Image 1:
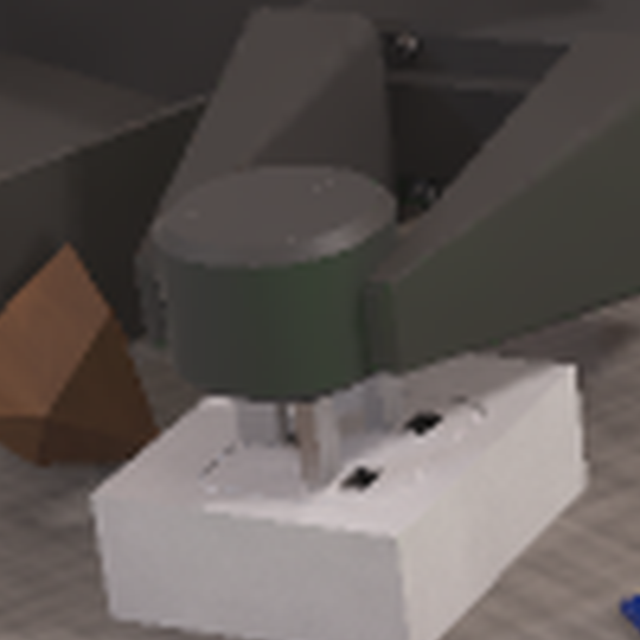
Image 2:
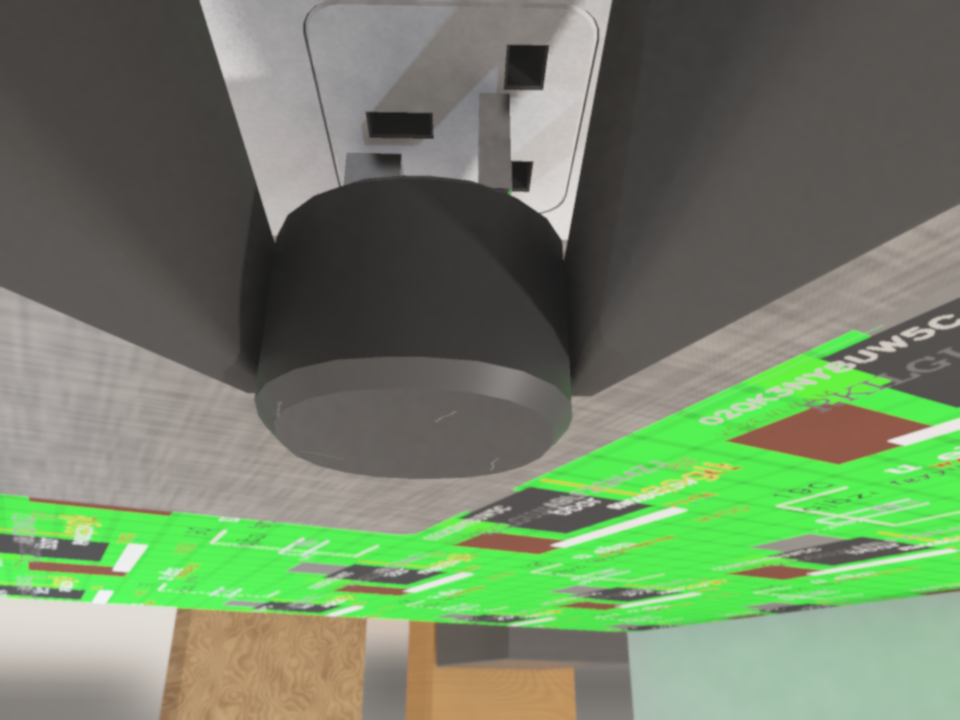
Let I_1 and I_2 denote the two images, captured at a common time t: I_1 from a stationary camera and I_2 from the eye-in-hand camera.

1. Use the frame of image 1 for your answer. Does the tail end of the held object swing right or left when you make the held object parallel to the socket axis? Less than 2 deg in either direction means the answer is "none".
none

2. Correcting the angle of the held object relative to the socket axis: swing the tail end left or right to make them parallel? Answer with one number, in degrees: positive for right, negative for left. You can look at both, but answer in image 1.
0.0

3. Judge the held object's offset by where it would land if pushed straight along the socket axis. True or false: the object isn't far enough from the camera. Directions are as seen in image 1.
True

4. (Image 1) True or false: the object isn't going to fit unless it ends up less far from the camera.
False

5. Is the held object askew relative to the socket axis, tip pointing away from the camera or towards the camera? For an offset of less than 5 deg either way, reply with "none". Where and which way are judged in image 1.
none

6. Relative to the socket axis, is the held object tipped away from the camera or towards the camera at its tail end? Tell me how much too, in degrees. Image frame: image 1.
0.0 deg

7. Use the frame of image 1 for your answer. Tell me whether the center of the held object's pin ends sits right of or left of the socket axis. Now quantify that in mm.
6 mm left

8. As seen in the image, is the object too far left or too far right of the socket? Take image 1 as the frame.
Too far left

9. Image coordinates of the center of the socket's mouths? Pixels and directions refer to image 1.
(342, 444)

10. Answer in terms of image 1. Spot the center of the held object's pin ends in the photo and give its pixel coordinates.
(305, 447)

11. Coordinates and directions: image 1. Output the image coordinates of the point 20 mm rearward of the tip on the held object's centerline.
(290, 338)

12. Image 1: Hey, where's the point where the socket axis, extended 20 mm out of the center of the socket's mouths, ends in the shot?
(328, 336)

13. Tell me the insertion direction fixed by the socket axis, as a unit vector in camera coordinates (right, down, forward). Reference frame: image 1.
[0.09, 0.88, 0.47]

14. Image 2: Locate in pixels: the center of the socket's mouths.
(453, 126)

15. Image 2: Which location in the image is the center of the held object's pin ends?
(426, 160)

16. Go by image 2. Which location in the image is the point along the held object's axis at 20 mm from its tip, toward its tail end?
(422, 276)

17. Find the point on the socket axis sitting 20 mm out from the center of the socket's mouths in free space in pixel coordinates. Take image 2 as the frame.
(450, 244)

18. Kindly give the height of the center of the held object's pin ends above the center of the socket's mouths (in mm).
2

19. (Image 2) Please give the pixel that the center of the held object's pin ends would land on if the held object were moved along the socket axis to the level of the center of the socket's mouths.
(426, 151)

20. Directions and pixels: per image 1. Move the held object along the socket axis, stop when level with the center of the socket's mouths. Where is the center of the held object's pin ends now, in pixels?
(306, 455)
